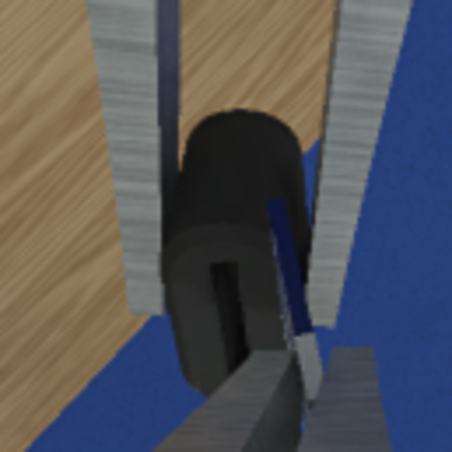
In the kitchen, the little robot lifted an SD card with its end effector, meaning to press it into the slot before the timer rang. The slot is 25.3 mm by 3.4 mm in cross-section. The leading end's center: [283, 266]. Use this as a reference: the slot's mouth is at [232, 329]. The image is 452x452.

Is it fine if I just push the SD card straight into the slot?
No. Tilt the SD card's tail end 12 deg left, pivoting on its leading end. Shift the SD card 6 mm left and 16 mm away from the camera. Then slide it straight in.
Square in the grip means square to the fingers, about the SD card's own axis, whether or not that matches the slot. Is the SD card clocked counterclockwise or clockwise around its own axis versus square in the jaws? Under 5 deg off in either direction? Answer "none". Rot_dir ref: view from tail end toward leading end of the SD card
none
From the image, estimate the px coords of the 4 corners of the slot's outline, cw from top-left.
[208, 265], [234, 264], [253, 387], [230, 388]
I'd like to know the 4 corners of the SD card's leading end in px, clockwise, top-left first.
[266, 199], [283, 197], [299, 325], [284, 328]
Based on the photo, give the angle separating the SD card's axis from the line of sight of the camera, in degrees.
45 deg
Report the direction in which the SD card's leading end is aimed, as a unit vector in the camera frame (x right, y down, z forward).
[-0.28, -0.64, 0.71]
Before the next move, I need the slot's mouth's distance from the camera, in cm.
15.1 cm
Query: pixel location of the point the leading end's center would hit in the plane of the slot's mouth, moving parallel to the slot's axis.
[285, 249]
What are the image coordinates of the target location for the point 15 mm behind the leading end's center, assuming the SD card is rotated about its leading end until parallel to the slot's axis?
[276, 350]
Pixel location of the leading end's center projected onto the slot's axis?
[229, 346]
